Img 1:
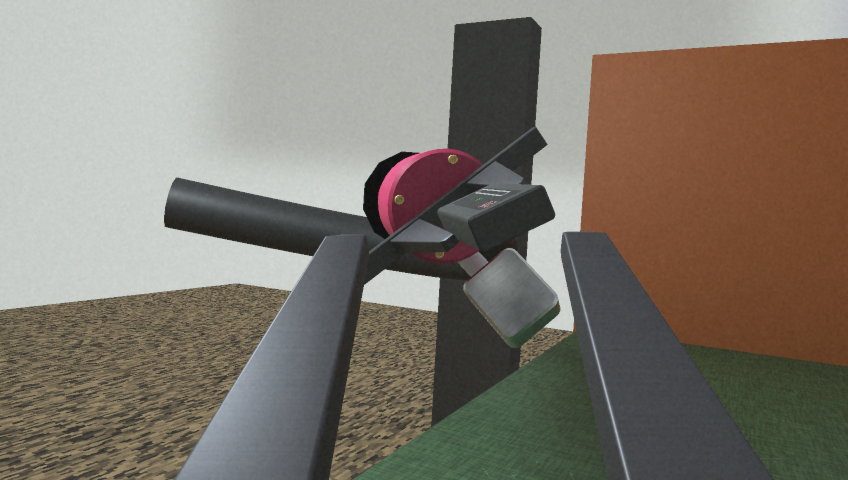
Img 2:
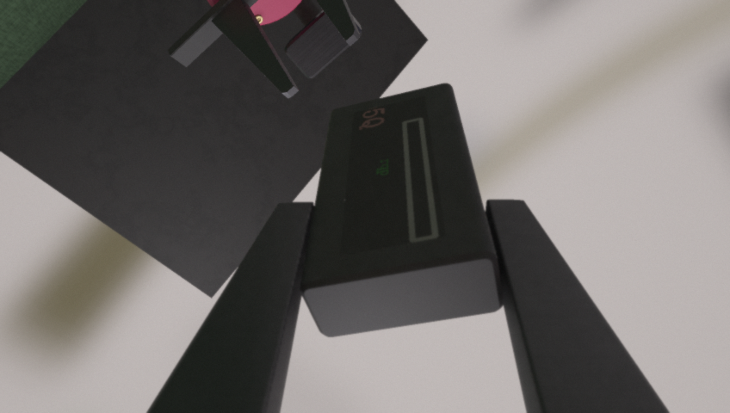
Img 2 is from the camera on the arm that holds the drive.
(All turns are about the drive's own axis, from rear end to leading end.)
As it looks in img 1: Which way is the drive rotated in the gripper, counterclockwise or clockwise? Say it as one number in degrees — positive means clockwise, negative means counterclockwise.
12

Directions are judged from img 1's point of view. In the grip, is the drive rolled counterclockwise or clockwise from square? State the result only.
clockwise

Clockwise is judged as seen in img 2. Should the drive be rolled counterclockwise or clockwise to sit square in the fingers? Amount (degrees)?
12° clockwise

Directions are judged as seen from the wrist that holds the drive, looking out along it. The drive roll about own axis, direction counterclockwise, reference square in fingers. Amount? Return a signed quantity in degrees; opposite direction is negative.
12
